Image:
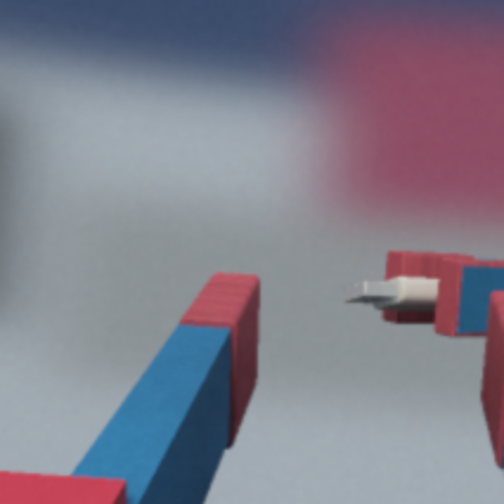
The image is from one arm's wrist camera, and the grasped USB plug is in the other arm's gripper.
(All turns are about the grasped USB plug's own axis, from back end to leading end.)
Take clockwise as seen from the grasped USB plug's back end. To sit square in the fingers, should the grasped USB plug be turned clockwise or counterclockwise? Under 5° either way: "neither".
Counterclockwise

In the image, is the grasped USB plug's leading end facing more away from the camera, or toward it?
Toward

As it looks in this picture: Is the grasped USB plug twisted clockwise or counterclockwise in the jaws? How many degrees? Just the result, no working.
Counterclockwise, 17°

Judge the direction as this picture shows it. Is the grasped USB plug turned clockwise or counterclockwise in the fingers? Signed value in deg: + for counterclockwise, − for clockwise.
17

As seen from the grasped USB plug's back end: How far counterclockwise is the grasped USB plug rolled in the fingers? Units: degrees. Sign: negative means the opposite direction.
-17
